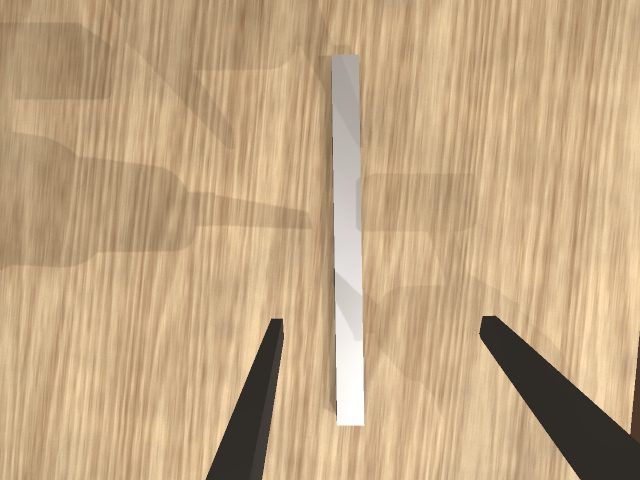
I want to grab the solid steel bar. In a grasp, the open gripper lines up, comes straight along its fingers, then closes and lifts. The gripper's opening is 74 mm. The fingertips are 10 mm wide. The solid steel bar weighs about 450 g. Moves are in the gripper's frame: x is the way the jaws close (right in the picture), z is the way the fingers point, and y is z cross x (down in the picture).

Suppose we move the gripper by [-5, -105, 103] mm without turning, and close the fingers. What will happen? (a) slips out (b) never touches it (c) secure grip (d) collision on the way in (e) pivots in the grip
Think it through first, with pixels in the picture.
Open fingertips: [283, 60] and [414, 58]
Their height above the table: 43 mm
Way in: clear.
Between the pads: nothing. They close 30 mm short of it.
Answer: b
